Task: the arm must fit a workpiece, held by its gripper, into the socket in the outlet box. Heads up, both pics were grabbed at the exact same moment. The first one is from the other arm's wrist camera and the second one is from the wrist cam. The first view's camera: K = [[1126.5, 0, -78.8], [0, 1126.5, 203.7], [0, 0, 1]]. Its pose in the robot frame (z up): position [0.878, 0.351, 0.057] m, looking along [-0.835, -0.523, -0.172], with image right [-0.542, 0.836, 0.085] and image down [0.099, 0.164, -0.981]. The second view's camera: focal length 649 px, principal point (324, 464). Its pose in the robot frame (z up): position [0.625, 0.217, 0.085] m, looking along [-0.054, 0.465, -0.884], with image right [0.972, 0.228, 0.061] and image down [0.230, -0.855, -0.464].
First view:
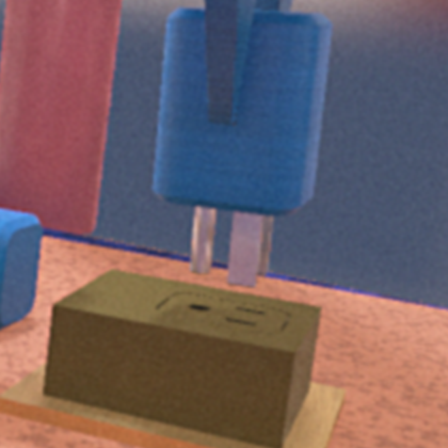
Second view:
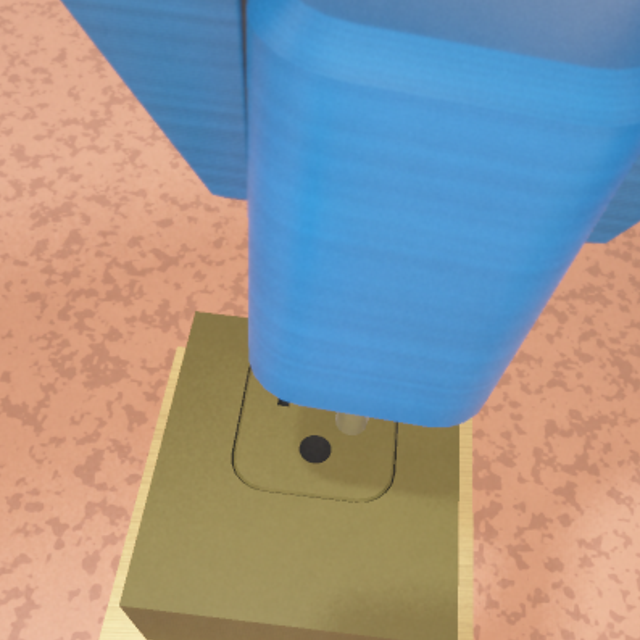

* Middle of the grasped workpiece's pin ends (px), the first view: (224, 276)
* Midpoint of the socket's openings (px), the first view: (224, 312)
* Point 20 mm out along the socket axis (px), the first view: (235, 230)
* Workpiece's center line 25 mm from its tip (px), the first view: (235, 171)
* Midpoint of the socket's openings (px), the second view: (319, 419)
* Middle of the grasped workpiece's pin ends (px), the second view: (355, 390)
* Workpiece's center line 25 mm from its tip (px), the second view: (384, 279)
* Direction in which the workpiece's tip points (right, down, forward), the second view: [-0.10, 0.44, 0.89]
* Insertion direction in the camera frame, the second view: [-0.06, 0.46, 0.88]
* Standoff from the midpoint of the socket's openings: 9.7 mm
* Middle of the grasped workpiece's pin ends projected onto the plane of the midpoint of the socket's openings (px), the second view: (349, 423)
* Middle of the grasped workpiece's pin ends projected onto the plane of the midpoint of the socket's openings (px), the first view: (219, 316)

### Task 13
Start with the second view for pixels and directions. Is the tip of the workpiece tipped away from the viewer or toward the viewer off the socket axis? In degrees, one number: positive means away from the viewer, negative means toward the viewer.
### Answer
1

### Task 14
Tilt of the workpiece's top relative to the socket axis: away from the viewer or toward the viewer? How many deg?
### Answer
1° toward

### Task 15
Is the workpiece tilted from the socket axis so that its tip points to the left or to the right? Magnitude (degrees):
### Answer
2° left

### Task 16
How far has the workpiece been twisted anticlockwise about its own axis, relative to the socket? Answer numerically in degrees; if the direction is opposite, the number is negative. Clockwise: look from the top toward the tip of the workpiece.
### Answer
-1
